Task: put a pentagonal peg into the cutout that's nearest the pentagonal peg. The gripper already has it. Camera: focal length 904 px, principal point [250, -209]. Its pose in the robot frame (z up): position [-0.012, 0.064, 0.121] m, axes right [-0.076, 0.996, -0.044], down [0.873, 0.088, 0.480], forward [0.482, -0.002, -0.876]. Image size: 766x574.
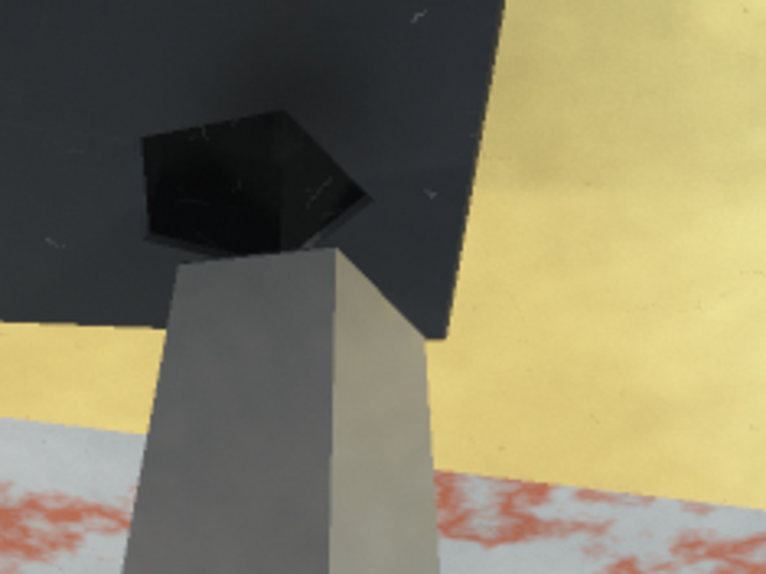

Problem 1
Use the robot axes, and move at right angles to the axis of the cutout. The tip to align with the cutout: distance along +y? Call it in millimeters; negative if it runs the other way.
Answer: -8.0

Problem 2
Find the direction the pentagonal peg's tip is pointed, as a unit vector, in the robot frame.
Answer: [0.00, 0.06, -1.00]

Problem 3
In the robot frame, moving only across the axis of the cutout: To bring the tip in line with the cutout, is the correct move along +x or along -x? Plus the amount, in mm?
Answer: 2.0 mm -x

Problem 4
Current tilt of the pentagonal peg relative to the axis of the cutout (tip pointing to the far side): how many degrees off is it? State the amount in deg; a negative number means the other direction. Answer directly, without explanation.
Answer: -0.1

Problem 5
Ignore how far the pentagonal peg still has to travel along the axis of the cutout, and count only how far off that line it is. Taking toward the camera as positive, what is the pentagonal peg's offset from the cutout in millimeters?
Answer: -2.5 mm

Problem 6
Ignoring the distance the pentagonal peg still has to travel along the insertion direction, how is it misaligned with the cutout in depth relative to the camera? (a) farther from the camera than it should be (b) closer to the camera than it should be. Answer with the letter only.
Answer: a

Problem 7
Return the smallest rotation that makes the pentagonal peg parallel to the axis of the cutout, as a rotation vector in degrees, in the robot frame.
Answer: [-3, 0, 0]

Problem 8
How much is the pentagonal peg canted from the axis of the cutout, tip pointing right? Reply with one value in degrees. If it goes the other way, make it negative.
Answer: +3.4

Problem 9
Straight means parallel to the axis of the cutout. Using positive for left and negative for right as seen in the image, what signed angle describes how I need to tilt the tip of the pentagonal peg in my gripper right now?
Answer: 3.4°

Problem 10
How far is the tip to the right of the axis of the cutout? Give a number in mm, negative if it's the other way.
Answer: +7.8

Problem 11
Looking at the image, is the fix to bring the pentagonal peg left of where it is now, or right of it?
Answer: The fix is to bring it left.

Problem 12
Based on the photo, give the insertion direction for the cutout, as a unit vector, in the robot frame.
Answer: [0.00, 0.00, -1.00]

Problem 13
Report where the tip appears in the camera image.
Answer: [289, 316]

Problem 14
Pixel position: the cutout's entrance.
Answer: [242, 195]

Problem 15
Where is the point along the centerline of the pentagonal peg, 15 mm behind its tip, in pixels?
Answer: [282, 428]

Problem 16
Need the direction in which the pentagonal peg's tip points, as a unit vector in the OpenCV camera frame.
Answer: [0.10, -0.48, 0.87]

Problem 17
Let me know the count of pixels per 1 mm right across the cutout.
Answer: 6.1

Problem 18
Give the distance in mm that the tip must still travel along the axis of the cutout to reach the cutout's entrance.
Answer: 18.0 mm

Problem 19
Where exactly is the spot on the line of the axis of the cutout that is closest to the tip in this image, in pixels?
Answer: [236, 303]

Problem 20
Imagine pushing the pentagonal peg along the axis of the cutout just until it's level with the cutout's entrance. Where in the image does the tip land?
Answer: [290, 207]

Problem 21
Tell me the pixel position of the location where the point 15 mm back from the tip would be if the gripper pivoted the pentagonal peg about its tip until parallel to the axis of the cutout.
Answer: [288, 429]

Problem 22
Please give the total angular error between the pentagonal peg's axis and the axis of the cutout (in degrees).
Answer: 3.4
